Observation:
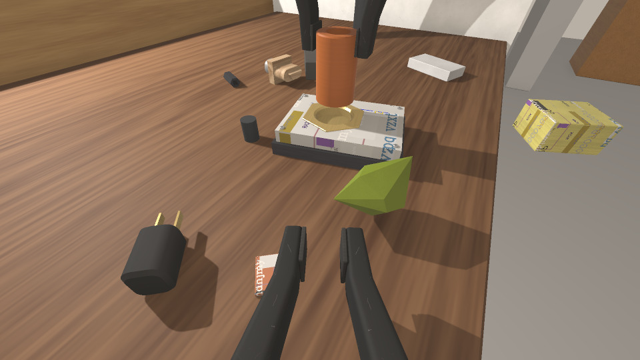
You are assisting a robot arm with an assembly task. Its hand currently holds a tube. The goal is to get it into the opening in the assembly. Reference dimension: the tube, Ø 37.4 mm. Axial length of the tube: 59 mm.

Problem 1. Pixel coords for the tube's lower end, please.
(334, 98)

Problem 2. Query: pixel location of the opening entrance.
(333, 114)

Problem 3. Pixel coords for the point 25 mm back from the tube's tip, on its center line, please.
(336, 73)

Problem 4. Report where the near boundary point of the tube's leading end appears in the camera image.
(334, 107)

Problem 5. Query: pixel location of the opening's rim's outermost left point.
(315, 113)

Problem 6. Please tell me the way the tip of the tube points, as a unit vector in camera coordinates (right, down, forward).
[-0.01, 0.73, 0.68]

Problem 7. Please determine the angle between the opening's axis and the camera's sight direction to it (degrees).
62

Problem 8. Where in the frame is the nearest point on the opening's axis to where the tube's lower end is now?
(334, 98)

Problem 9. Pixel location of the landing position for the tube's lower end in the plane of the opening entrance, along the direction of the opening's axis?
(333, 114)

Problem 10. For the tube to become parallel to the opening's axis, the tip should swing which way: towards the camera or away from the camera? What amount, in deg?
0 degrees

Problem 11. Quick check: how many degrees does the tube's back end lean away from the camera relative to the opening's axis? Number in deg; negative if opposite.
0

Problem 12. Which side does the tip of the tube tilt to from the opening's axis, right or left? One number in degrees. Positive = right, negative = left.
0
